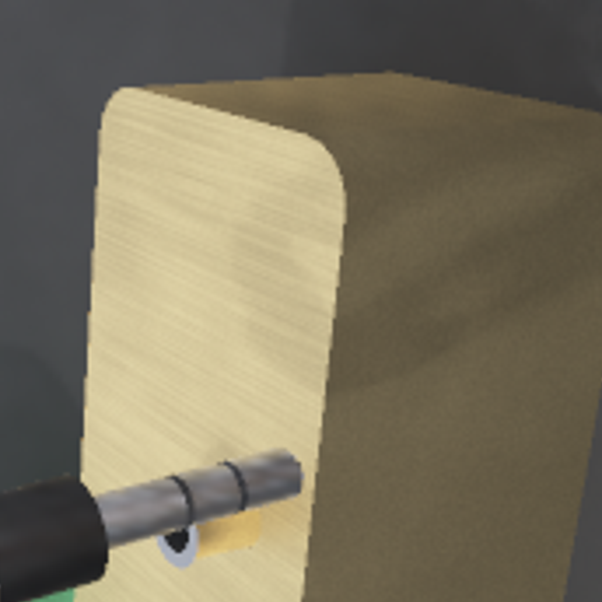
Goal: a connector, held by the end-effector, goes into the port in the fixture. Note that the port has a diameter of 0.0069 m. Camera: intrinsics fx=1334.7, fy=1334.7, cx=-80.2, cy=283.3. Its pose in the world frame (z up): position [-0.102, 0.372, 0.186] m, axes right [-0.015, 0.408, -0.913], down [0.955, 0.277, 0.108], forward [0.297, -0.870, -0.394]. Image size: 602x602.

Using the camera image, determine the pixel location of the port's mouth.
(174, 528)

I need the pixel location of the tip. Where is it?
(291, 470)

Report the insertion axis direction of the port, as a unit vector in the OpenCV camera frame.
[0.91, -0.11, 0.39]

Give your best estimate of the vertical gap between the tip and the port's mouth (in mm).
1.7 mm

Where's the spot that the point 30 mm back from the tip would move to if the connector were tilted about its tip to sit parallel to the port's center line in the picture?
(79, 514)

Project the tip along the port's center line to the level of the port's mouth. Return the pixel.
(303, 468)

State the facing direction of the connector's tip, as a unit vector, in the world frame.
[-0.06, 0.00, -1.00]

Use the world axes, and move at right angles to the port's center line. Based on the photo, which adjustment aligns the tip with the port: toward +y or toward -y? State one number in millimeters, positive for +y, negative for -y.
-24.9

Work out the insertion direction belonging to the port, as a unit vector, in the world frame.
[0.00, 0.00, -1.00]

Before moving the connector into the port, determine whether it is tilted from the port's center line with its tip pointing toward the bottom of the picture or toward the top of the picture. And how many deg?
up, 3°

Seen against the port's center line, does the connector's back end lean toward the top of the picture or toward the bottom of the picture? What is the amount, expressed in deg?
down, 3°

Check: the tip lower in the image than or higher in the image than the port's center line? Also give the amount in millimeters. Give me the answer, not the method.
higher, 4.2 mm

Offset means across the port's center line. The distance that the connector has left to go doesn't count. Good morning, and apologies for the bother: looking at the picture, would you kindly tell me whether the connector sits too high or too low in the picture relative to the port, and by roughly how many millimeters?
Too high, by 4.2 mm

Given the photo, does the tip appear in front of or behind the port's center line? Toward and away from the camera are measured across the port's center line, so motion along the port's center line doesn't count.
in front

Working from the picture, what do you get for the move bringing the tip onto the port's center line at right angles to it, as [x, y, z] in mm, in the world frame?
[20.3, -24.9, 0.0]

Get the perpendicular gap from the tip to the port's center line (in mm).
32.1 mm
